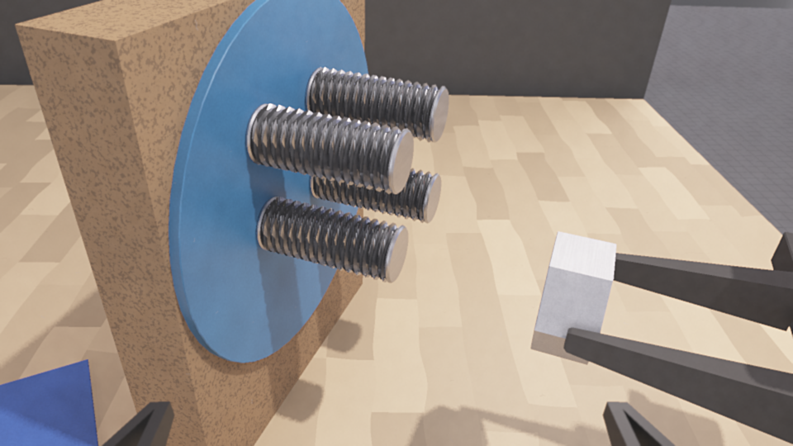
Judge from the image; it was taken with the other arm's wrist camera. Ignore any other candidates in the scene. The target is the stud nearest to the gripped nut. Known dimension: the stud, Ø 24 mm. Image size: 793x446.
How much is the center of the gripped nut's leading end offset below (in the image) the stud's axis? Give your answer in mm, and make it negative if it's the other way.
-0.1
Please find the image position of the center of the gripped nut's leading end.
(543, 290)
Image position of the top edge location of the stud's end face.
(405, 228)
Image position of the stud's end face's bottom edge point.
(392, 281)
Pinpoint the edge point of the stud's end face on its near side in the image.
(392, 253)
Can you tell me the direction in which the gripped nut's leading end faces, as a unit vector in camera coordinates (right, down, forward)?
[-0.93, -0.22, 0.28]
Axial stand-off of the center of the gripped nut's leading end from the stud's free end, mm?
55.9 mm
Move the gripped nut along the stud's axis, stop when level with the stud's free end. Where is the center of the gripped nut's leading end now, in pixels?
(399, 254)
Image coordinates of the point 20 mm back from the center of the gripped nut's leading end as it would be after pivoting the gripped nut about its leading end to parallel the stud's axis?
(600, 304)
